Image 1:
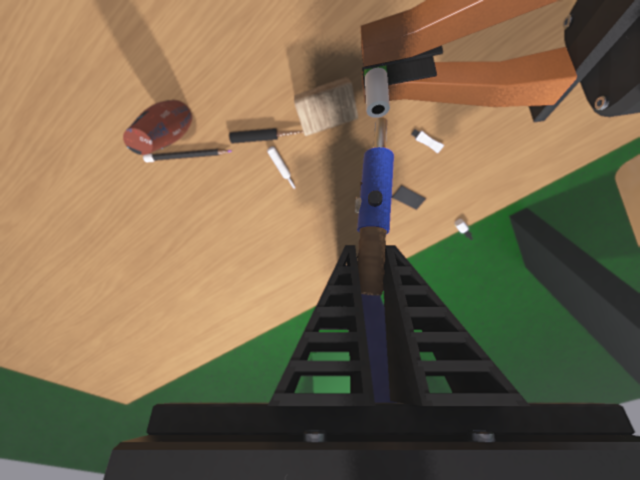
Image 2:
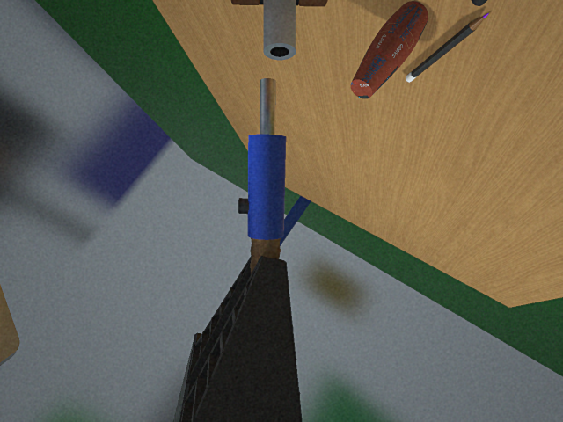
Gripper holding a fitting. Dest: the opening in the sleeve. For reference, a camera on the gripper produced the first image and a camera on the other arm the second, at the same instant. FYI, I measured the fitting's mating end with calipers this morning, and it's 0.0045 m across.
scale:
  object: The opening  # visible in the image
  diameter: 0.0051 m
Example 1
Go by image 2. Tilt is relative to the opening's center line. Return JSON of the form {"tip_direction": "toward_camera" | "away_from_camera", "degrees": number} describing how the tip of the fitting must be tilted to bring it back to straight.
{"tip_direction": "away_from_camera", "degrees": 7}
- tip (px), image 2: (268, 80)
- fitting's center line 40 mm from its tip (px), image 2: (265, 225)
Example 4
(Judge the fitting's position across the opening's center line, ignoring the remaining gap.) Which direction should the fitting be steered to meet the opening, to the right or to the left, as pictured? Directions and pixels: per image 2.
It should be steered to the right.
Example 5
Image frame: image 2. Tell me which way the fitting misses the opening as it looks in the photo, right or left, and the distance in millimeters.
Left, 3.2 millimeters
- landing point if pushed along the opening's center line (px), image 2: (268, 50)
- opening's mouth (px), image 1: (378, 109)
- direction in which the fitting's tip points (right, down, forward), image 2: [0.02, -0.99, -0.14]
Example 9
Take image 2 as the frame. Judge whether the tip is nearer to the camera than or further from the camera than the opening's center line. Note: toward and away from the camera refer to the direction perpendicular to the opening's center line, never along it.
nearer
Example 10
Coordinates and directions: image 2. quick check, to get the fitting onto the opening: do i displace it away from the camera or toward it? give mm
away from the camera, 0.7 mm
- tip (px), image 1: (381, 121)
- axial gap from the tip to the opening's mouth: 8.1 mm
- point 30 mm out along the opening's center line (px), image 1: (382, 178)
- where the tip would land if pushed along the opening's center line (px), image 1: (380, 103)
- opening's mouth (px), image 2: (279, 52)
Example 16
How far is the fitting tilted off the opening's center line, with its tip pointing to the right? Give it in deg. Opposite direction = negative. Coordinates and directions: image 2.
1
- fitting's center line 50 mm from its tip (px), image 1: (371, 251)
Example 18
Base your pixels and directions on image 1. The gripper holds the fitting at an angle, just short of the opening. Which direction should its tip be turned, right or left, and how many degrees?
Left, 7 degrees
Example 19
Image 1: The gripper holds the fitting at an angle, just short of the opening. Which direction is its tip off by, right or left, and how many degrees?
Right, 7 degrees
